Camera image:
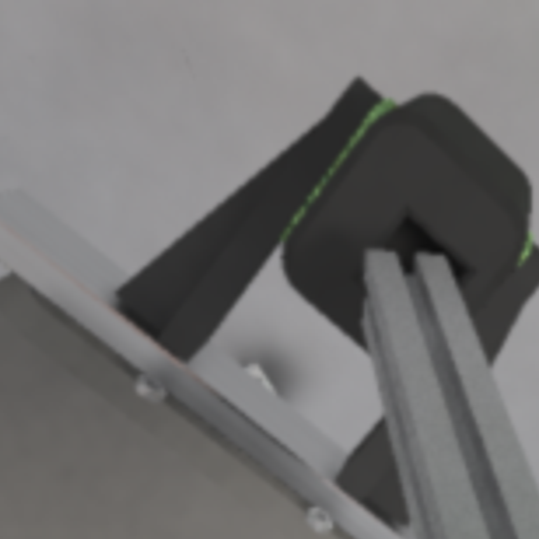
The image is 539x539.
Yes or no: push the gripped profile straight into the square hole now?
No. Swing the gripped profile's tail end 12° to the left and 12° toward the top of the picture, pivoting on its leading end. Turn it 35° clockwise, as seen from its tail end. Then slide it straight in.
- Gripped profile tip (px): (403, 291)
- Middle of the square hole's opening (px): (413, 273)
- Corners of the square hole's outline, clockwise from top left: (406, 215), (467, 271), (419, 330), (358, 276)
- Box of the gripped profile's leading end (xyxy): [362, 249, 444, 330]
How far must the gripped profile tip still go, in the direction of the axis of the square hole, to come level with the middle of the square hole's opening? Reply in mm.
Can't tell exactly when looking along the axis: probably 7 to 26 mm. A side view would help.
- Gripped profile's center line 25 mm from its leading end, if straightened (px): (379, 333)
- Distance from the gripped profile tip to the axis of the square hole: 0.1 mm
